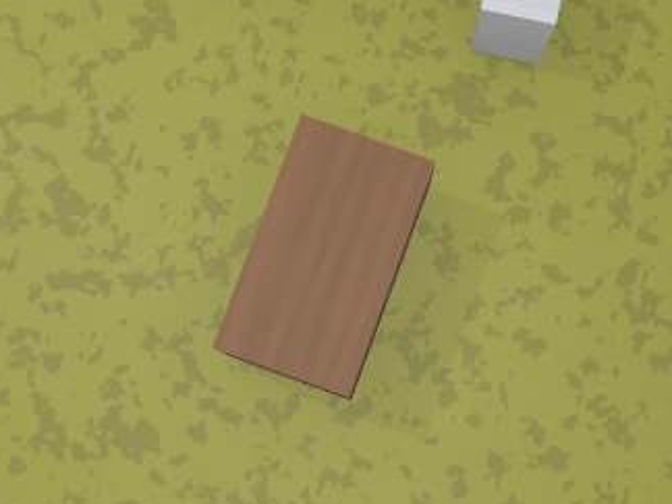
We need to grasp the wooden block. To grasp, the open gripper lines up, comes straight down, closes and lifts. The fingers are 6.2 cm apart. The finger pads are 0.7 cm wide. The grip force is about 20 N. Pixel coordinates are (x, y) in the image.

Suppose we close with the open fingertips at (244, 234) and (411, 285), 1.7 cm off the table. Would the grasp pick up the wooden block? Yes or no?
Yes
